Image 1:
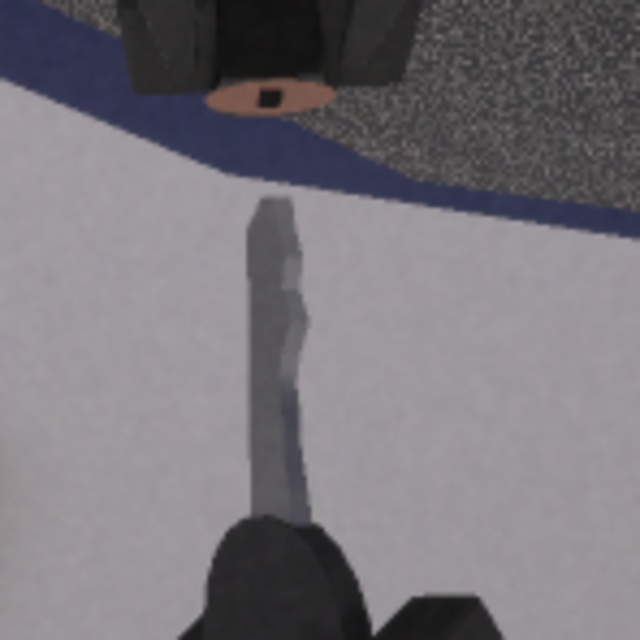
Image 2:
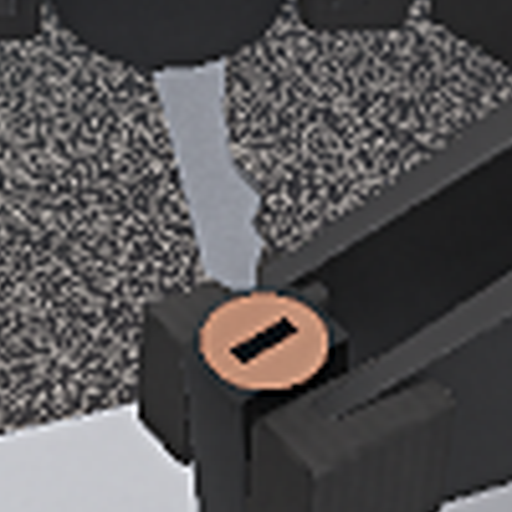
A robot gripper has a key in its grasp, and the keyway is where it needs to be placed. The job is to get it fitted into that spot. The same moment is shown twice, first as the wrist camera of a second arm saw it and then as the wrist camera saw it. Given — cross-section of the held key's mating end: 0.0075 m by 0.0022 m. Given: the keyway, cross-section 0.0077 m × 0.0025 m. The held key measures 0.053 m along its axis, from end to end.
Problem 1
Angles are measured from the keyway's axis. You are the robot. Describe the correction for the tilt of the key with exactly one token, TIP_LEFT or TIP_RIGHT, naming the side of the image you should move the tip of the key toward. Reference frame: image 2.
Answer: TIP_LEFT
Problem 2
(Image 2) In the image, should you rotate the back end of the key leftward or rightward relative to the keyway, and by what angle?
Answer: Rightward, 7°
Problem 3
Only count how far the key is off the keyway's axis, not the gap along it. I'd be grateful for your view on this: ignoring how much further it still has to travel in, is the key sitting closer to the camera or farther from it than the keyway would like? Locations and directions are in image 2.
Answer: closer
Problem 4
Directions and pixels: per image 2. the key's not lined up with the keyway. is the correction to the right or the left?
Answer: to the right
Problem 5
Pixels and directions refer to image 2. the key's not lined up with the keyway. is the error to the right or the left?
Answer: to the left
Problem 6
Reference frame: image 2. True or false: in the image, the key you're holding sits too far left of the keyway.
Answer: True
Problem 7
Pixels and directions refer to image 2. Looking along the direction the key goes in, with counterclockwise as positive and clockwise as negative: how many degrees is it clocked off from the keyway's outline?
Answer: -34°
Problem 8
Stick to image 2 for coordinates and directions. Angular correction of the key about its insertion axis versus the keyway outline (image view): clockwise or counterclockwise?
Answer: counterclockwise
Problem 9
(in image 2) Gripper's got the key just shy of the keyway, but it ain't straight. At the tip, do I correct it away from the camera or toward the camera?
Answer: Toward
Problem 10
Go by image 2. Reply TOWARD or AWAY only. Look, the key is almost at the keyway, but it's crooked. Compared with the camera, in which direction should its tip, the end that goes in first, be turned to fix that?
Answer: TOWARD
